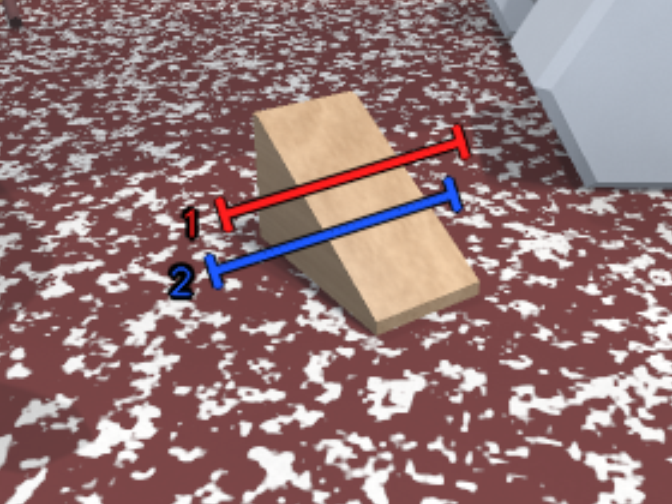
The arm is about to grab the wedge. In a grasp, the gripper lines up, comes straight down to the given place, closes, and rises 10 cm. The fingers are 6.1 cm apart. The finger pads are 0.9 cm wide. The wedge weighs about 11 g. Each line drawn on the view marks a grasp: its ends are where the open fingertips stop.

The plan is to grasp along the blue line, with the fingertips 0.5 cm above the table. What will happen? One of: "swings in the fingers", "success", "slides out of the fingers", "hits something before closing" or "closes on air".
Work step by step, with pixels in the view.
Open fingertips: [213, 271] and [452, 194]
Way in: clear.
The fingers overlap it by 1.8 cm from their tips.
Width at the pads: 2.4 cm
Once gripped, the pads press on it head-on.
Weight: about 11 g
Center of mass: [345, 208], 0.0 cm horizontally from the middle of where it's gripped
The pads can hold that.
Answer: success
